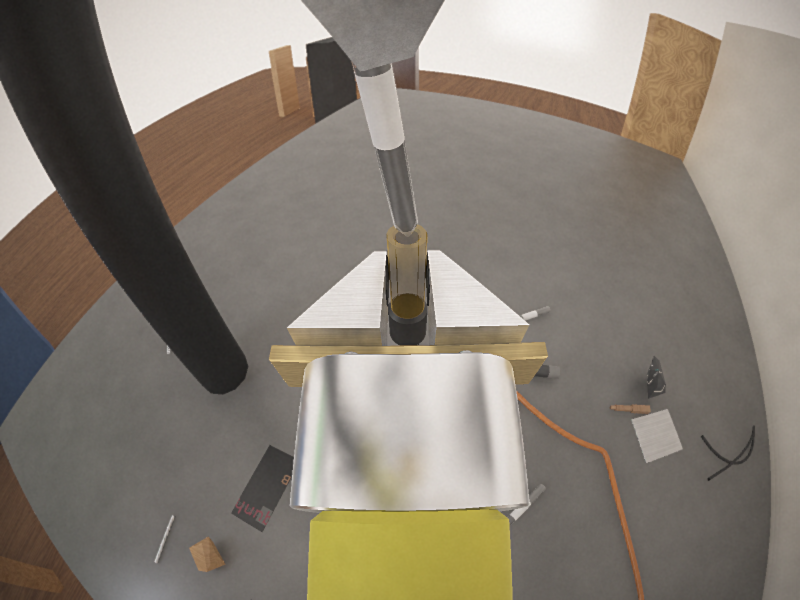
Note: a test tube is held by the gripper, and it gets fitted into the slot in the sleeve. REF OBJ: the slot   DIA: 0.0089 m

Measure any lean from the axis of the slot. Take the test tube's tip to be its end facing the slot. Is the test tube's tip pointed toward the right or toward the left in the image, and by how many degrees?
Toward the right, 6°
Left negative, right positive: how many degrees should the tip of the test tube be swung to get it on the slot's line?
-6°
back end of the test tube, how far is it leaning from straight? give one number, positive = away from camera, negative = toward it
-15°
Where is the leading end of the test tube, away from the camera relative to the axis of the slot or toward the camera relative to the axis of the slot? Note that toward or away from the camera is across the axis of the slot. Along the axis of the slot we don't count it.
toward
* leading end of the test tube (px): [408, 234]
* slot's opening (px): [406, 234]
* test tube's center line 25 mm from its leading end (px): [398, 187]
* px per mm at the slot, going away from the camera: 1.7
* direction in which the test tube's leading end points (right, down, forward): [0.13, 0.41, 0.90]
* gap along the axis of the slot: 1.7 mm
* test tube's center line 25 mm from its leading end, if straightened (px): [407, 174]
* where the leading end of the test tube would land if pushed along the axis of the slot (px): [408, 238]
